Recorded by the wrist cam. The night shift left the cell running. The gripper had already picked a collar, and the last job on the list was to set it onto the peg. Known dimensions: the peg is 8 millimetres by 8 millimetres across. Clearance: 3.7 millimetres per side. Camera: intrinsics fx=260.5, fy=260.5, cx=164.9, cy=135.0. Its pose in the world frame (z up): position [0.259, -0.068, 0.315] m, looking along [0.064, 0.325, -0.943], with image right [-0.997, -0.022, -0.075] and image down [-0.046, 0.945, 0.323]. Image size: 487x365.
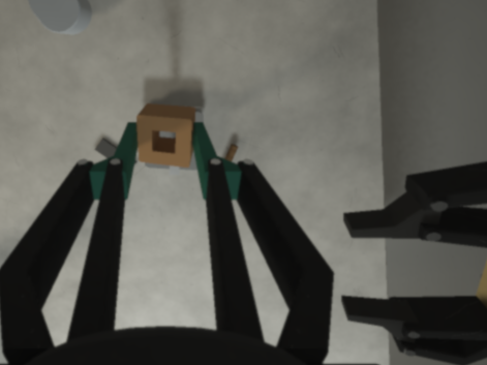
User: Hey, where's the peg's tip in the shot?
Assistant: (174, 170)

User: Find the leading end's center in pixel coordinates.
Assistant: (170, 128)

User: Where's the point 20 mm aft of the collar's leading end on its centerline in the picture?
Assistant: (164, 141)

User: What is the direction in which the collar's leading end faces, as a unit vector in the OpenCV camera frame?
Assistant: [0.21, -0.45, 0.87]

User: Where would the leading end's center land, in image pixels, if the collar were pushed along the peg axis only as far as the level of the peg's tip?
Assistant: (171, 123)

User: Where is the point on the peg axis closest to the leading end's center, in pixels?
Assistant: (173, 177)

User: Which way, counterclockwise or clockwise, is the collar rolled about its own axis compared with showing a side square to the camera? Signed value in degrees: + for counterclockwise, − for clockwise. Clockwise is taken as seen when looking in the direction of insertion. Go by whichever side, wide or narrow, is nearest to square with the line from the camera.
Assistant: 21.7

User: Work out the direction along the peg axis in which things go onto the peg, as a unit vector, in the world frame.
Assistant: [0.00, 0.00, -1.00]

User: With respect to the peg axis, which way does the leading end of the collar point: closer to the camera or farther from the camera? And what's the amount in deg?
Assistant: Closer, 9.4 degrees

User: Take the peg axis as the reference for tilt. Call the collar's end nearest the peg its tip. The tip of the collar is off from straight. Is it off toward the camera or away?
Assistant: toward

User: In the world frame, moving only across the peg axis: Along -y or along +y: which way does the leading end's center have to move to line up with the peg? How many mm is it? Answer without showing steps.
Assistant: +y, 39.0 mm

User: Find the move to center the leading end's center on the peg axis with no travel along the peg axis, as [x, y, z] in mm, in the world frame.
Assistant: [-3.8, 39.0, 0.0]

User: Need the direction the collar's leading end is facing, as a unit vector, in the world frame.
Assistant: [-0.14, -0.15, -0.98]

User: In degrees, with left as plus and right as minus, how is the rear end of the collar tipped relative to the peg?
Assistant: +7.0°

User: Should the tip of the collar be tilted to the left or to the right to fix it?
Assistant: The tip should be tilted to the left.

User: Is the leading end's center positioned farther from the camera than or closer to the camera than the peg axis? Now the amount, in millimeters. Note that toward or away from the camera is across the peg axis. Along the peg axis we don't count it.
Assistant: Closer, 38.5 mm
